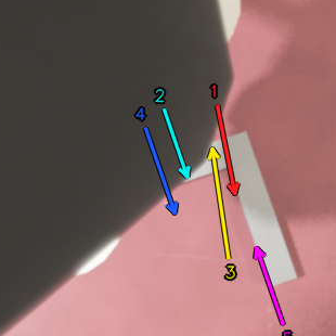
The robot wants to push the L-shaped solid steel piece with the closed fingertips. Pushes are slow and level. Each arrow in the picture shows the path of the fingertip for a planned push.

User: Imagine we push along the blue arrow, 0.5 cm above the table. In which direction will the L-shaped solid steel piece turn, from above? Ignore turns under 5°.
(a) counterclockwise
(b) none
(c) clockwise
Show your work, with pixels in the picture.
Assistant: The push goes from (145, 128) to (174, 212).
In the picture, it goes mostly down.
The center of mass is at (235, 194).
The push's line passes left of the center of mass.
Pushing down, left of the center of mass, turns it counterclockwise.
Answer: a
